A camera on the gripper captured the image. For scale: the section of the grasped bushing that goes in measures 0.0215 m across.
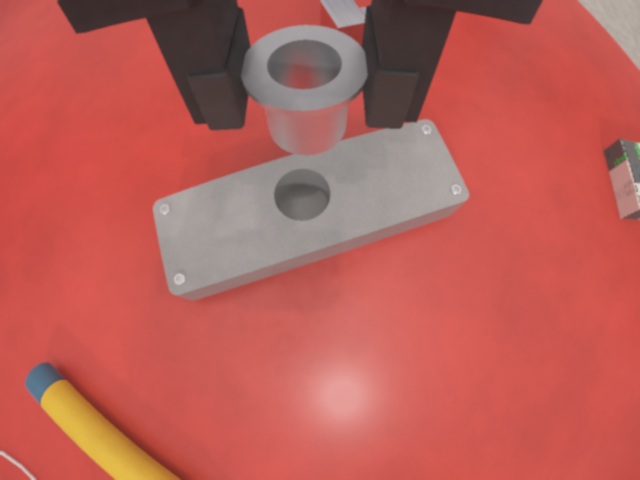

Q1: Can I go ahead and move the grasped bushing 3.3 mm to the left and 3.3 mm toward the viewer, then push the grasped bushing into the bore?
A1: Not yet. Swing the grasped bushing's tail end 3 degrees toward the viewer, pivoting on its bottom. Then make that move, and push it straight in.
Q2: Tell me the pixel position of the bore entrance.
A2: [302, 193]
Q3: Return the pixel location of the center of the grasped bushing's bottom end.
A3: [307, 123]
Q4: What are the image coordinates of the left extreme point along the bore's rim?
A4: [274, 196]
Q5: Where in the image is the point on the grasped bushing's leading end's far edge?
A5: [305, 94]
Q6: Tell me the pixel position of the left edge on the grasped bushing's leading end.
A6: [268, 126]
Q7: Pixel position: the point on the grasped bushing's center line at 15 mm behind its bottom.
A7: [305, 86]
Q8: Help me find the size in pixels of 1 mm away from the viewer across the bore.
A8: 2.4
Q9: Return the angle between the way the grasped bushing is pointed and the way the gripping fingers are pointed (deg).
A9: 0
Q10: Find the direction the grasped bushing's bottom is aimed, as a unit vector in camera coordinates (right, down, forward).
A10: [0.00, 0.32, 0.95]
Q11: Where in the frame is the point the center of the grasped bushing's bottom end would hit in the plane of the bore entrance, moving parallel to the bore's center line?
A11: [310, 185]
